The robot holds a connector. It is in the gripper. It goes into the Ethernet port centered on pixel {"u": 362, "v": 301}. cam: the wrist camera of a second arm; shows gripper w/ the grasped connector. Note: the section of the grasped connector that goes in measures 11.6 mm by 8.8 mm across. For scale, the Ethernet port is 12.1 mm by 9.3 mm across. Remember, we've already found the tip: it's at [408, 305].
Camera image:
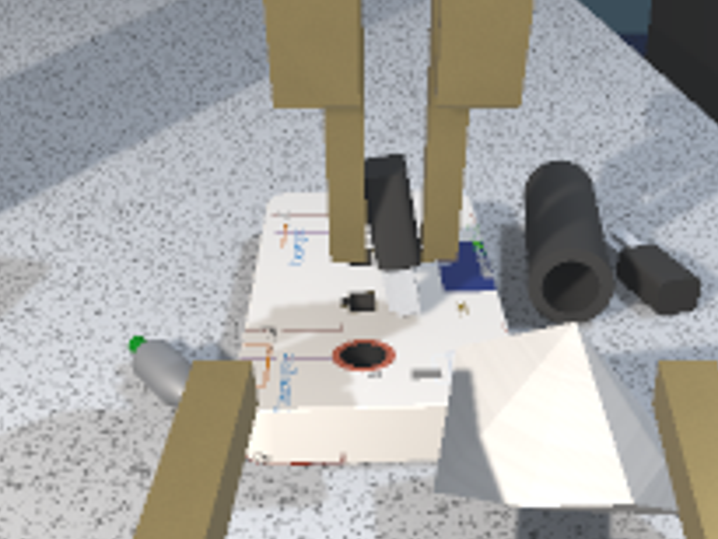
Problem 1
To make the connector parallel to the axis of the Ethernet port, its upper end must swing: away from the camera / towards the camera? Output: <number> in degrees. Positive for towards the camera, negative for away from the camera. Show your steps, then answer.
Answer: If it were straight, the connector would be seen about 62° from end-on
It's seen about 61° from end-on
Its upper end leans 62 - 61 = 1° towards the camera, so its tip points away from the camera
Answer: -1
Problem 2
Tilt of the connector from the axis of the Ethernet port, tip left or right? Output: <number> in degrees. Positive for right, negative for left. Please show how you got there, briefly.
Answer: Tip at [408, 305]
30 mm back along its center line: [390, 208]
If it were straight, that would be at [409, 206]
The difference has a component of 18.8 px left
At about 3.74 px/mm, that's 18.8 / 3.74 = 5.0 mm
Its upper end leans asin(5.0 / 30) = 10° that way, so its tip points right
Answer: 10
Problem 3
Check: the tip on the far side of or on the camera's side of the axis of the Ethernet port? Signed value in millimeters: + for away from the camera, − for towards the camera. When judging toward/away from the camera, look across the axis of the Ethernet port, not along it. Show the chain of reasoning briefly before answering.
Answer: Tip at [408, 305], Ethernet port at [362, 301]
Gap along the axis ≈ 1.1 mm
Pushed straight in, it lands at [408, 308]
Its miss has a component of 7.2 px towards the camera
Scale that way ≈ 1.64 px/mm
Offset = 7.2 / 1.64 = 4.4 mm
Answer: -4.4
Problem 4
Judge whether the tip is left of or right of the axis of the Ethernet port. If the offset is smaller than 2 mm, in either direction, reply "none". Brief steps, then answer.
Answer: Tip at [408, 305], Ethernet port at [362, 301]
Gap along the axis ≈ 1.1 mm
Pushed straight in, it lands at [408, 308]
Its miss has a component of 46.3 px right
Scale that way ≈ 3.53 px/mm
Offset = 46.3 / 3.53 = 13.1 mm
Answer: Right
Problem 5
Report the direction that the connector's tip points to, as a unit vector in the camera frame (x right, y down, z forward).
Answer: [0.14, 0.86, 0.49]
